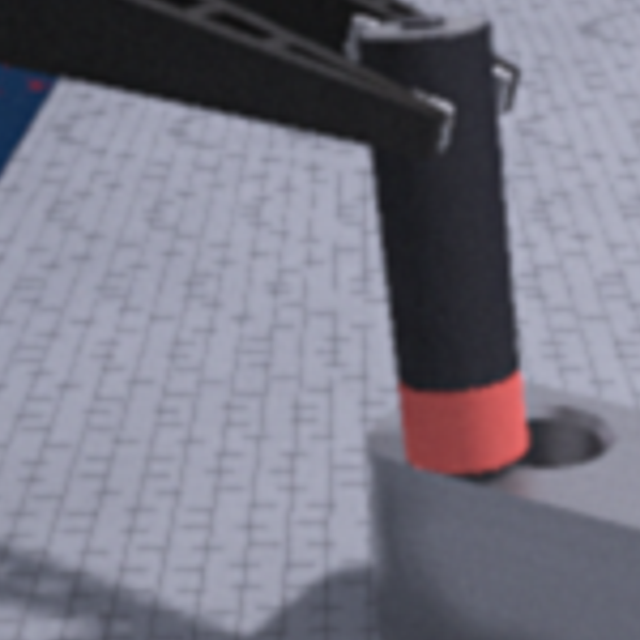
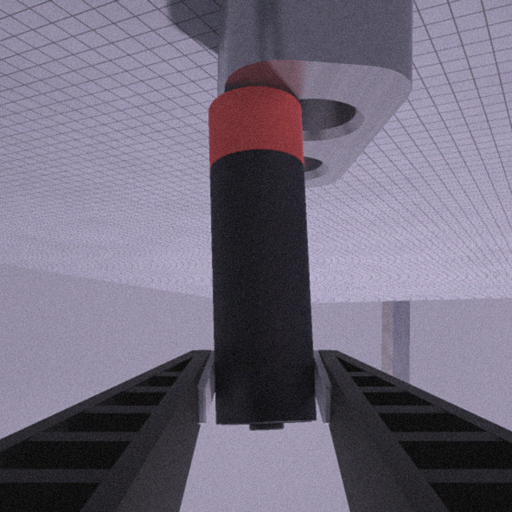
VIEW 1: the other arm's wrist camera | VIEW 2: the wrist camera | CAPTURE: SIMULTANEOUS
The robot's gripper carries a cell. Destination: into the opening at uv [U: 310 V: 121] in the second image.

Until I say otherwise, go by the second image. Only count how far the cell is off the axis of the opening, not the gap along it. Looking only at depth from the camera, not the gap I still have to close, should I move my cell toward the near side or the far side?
Toward the far side.
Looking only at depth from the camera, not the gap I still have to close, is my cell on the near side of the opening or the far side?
It's on the near side.
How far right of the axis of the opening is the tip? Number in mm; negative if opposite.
-13
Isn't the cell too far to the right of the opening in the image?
No
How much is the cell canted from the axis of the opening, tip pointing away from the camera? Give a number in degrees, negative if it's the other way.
+7
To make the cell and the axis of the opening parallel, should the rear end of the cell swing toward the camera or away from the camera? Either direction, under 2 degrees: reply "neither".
away
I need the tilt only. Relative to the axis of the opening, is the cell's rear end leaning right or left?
right
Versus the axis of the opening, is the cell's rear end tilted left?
no
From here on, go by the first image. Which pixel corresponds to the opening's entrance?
[543, 435]
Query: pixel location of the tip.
[466, 450]
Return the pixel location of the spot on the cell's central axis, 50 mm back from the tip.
[436, 158]
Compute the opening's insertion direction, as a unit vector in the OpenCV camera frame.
[-0.01, 0.86, 0.51]
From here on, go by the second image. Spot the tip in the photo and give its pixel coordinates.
[254, 111]
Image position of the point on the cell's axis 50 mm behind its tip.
[262, 328]
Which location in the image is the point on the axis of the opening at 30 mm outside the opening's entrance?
[309, 244]
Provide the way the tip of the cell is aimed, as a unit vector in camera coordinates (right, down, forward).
[-0.04, -0.99, 0.15]
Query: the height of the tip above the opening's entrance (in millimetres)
1 mm
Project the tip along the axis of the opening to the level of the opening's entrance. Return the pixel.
[254, 105]
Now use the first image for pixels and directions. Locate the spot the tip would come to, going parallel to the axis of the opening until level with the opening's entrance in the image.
[466, 458]
